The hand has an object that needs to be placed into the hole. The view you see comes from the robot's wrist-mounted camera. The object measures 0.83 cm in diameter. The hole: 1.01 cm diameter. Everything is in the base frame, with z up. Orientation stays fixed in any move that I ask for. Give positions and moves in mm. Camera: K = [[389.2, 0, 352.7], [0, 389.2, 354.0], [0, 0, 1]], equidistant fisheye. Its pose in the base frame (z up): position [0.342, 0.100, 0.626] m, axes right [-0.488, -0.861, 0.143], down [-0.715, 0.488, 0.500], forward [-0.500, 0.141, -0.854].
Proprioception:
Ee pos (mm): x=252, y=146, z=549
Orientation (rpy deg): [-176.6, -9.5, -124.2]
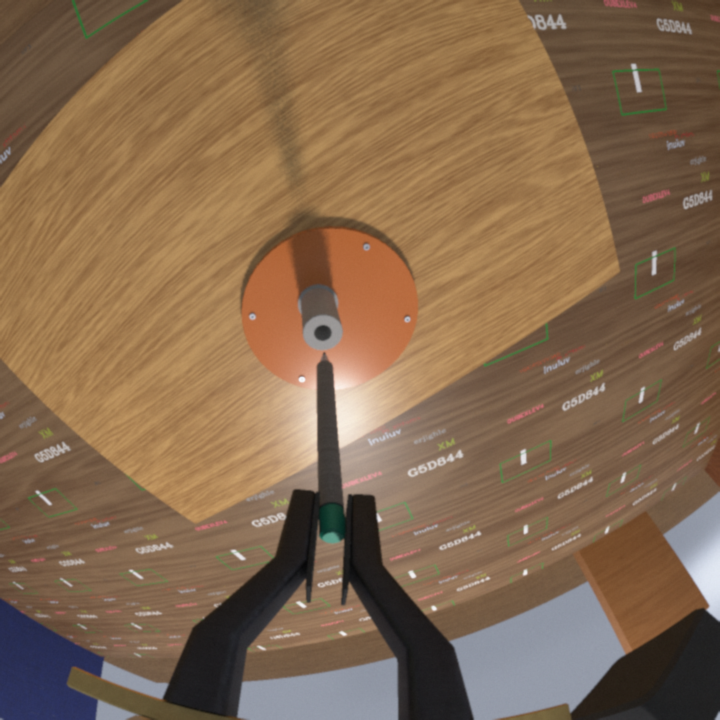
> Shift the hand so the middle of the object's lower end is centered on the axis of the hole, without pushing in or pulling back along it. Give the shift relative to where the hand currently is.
x=1, y=-1, z=0
